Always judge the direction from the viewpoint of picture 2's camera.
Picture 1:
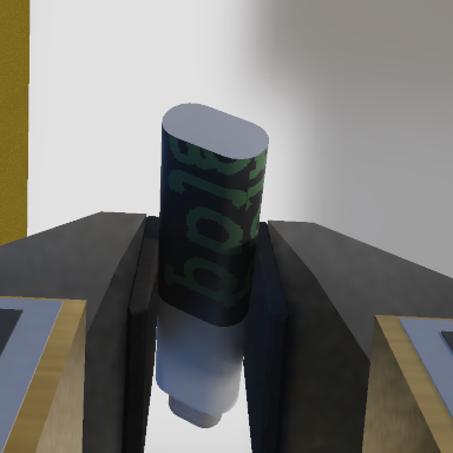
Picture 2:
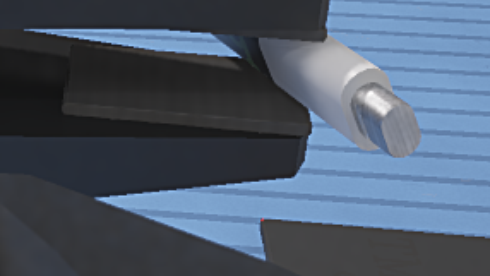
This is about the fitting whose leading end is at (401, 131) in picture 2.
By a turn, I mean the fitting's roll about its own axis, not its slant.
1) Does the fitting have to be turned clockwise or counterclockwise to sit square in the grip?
Clockwise

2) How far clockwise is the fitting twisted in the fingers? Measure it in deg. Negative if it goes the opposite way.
-28

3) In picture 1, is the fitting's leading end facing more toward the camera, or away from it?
Away
